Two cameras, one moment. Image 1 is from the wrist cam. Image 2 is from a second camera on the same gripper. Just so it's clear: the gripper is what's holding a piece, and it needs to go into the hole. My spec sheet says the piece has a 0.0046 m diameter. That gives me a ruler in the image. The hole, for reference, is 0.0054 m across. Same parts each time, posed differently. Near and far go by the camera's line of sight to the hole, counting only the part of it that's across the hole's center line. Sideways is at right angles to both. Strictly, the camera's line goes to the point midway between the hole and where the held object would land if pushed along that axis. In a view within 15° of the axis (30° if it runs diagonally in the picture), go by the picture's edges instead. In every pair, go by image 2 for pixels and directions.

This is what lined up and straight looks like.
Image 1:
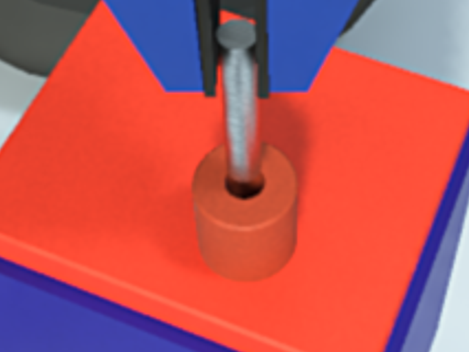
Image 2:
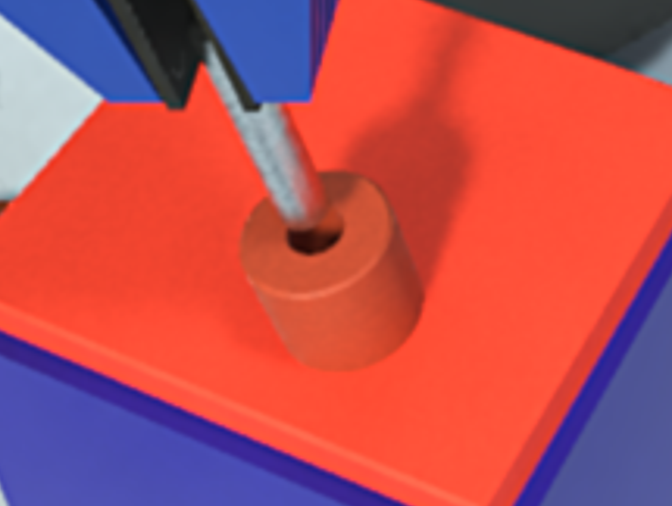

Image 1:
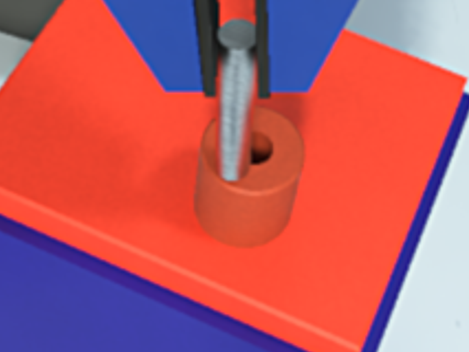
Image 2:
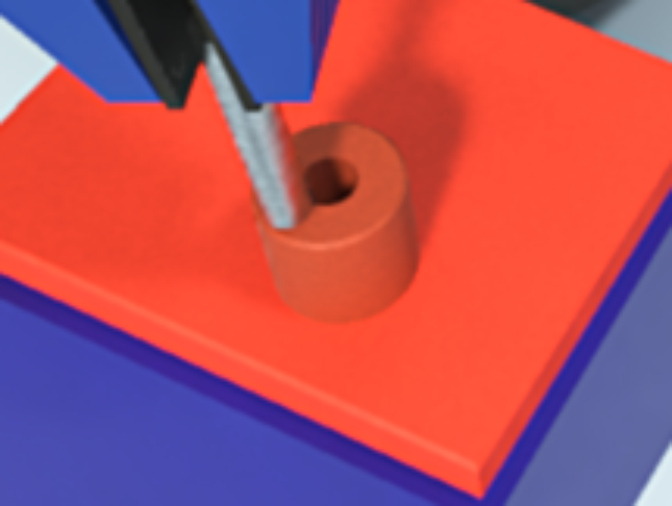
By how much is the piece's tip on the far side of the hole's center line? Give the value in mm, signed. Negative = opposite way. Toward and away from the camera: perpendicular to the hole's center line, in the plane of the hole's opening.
-2
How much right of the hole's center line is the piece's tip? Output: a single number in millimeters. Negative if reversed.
-4

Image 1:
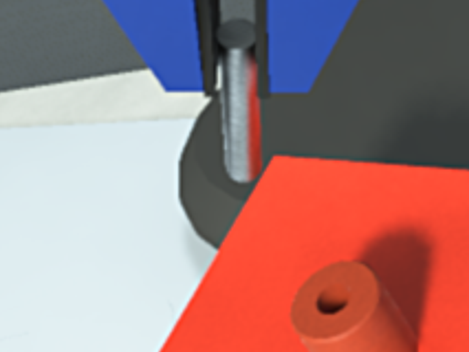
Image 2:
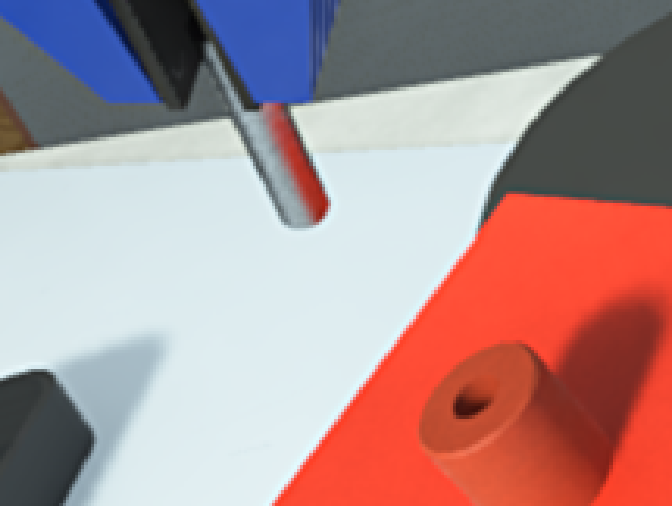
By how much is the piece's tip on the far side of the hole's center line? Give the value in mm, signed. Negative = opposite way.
0
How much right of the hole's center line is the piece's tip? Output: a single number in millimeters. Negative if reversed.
0

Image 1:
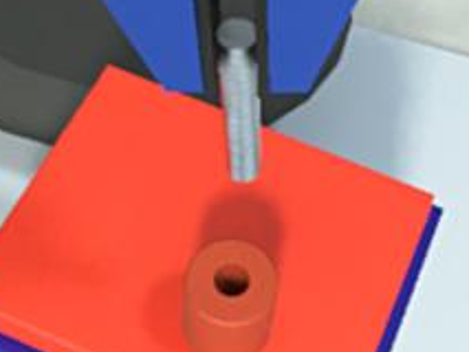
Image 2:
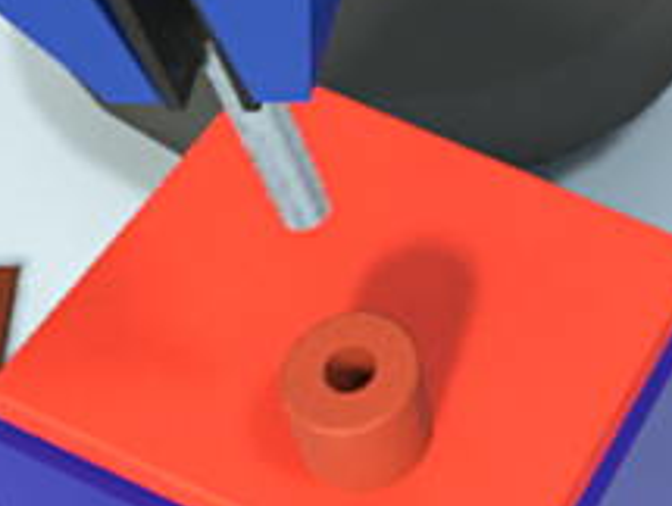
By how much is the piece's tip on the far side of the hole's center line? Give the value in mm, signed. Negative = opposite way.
1
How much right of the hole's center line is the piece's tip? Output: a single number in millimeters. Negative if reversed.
0

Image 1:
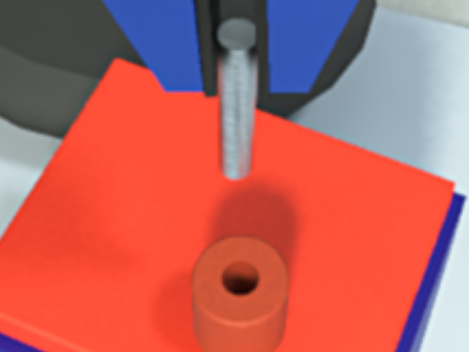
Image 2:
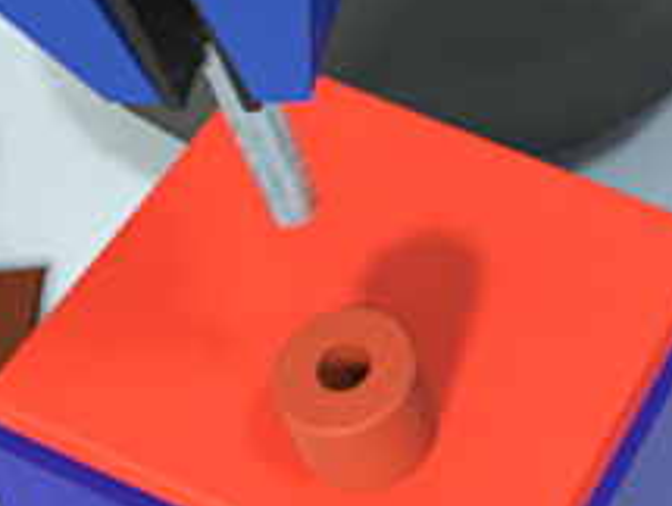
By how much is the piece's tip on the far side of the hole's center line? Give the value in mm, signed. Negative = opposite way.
4
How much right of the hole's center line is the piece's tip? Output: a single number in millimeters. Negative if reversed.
2

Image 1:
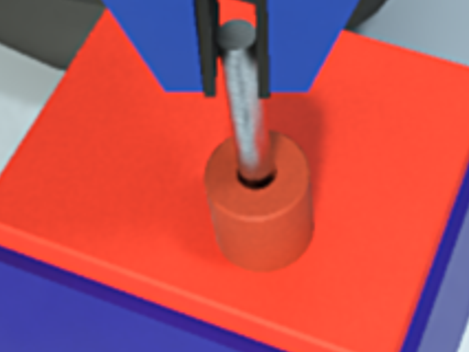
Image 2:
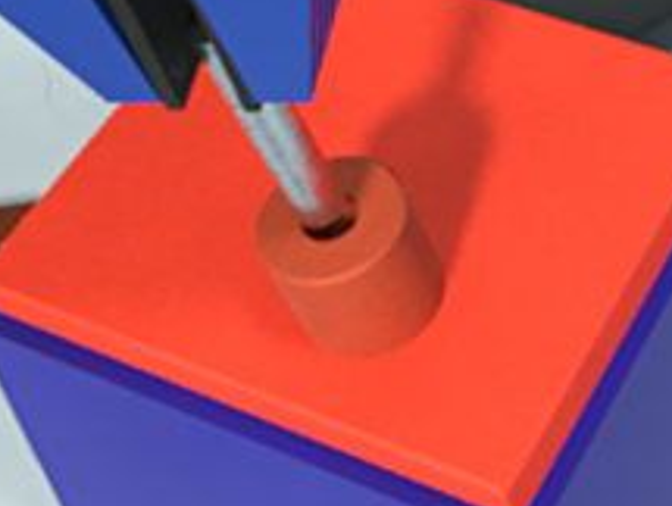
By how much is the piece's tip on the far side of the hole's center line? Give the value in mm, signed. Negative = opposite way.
0
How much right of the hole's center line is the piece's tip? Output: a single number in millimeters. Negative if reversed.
0
